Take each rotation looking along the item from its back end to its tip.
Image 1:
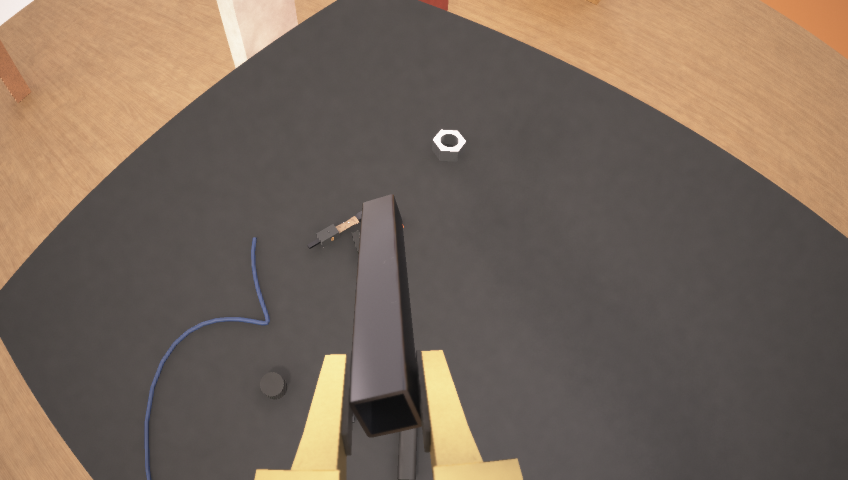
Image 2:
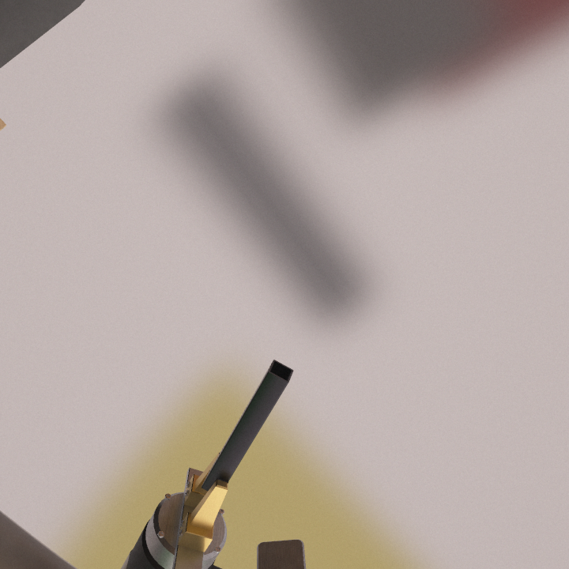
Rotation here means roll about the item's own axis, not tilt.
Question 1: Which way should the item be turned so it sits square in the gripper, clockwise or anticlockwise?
clockwise
